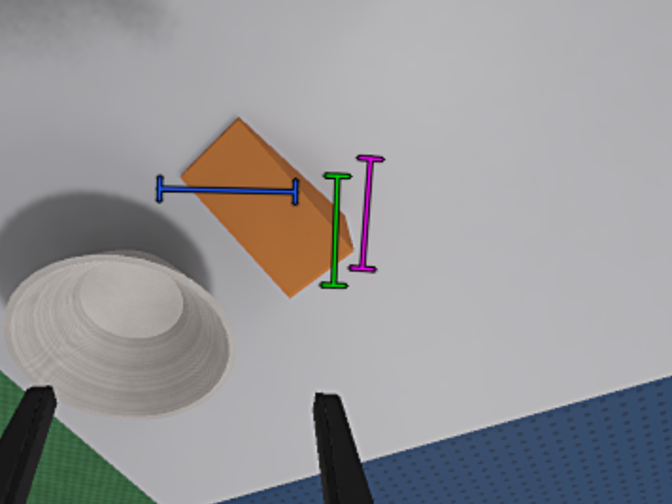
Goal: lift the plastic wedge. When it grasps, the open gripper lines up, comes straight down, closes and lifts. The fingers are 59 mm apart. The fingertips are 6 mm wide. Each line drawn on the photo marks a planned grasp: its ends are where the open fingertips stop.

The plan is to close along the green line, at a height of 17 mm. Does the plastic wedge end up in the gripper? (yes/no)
no
